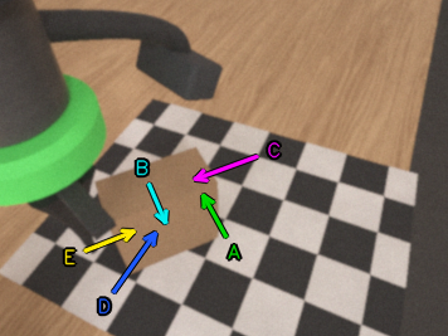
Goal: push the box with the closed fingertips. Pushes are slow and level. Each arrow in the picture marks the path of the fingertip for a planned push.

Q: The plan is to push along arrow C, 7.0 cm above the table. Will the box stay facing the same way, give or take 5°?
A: Yes
